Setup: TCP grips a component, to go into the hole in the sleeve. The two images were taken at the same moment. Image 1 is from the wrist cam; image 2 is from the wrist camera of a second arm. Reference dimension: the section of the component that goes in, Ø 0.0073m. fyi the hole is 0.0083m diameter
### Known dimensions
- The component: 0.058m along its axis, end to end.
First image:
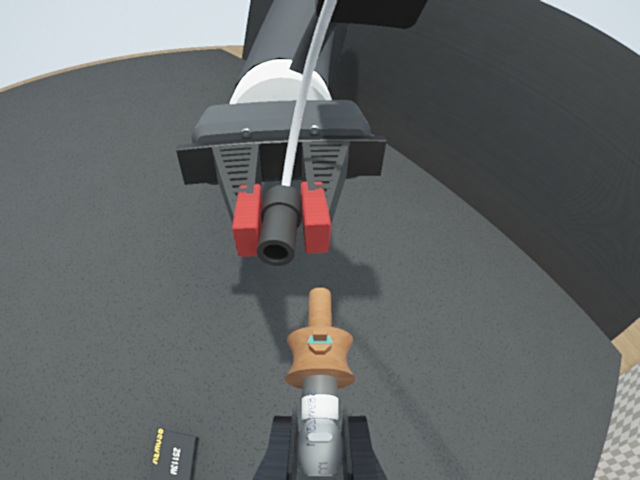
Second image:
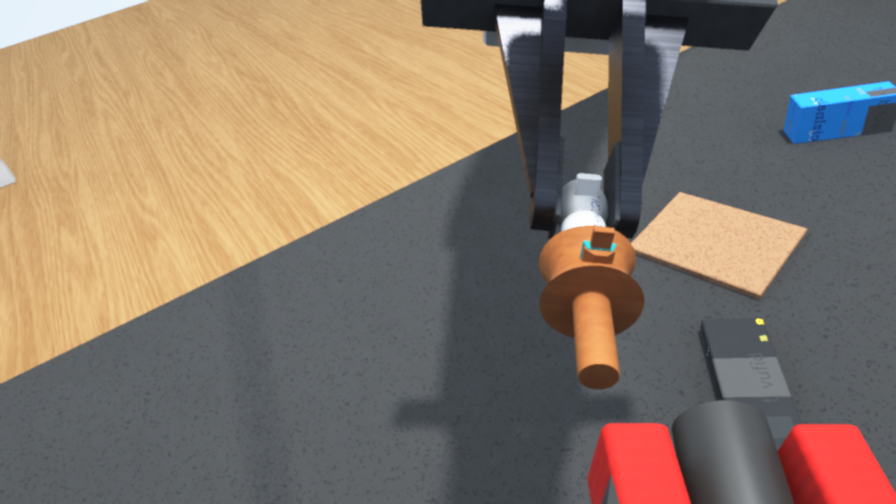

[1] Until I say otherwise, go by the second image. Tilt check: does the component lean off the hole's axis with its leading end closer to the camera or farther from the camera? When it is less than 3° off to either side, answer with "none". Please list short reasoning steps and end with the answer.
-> Leading end at [598, 376]
50 mm back along its center line: [581, 210]
If it were straight, that would be at [583, 207]
The difference has a component of 3.1 px farther from the camera
At about 3.42 px/mm, that's 3.1 / 3.42 = 0.9 mm
Its tail end leans asin(0.9 / 50) = 1° that way, so its leading end points closer to the camera
Answer: none

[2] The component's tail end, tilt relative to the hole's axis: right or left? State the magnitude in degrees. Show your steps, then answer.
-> Leading end at [598, 376]
50 mm back along its center line: [581, 210]
If it were straight, that would be at [583, 207]
The difference has a component of 3.1 px left
At about 4.34 px/mm, that's 3.1 / 4.34 = 0.7 mm
Its tail end leans asin(0.7 / 50) = 1° that way, so its leading end points right
Answer: 1° left

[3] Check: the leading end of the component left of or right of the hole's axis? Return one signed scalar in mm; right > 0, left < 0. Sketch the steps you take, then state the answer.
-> Leading end at [598, 376], hole at [718, 427]
Gap along the axis ≈ 12.4 mm
Pushed straight in, it lands at [604, 439]
Its miss has a component of 115.3 px left
Scale that way ≈ 6.77 px/mm
Offset = 115.3 / 6.77 = 17.0 mm
Answer: -17.0

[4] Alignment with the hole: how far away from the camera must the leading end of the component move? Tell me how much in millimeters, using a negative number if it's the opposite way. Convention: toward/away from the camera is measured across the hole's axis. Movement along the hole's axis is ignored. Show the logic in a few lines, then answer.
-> The second image: leading end at [598, 376], hole at [718, 427]
The first image: leading end at [320, 293], hole at [275, 253]
Let g be the gap along the axis, d the offset away from the second image's camera, and s the offset to the right in the second image
s ≈ -17.0 mm
In the second image it looks 10.8 mm out along the axis: 0.84 g - 0.55 d - 0.05 s = 10.8
In the first image it looks 11.3 mm out along the axis: 0.73 g + 0.67 d - 0.09 s = 11.3
Solving: g = 12.5 mm, d = 1.0 mm
Answer: -1.0

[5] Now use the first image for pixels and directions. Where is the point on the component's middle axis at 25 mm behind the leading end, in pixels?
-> [320, 362]

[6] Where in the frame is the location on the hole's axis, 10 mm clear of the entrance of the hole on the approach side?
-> [272, 275]

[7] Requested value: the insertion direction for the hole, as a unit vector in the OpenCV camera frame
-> [0.01, -0.69, 0.72]

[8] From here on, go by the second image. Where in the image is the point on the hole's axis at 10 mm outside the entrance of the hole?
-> [705, 374]

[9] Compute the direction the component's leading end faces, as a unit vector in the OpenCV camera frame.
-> [-0.11, 0.63, -0.77]

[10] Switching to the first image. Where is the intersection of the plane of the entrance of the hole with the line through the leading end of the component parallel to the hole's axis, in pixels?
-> [320, 266]

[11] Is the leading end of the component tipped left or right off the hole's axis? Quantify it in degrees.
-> 1° left
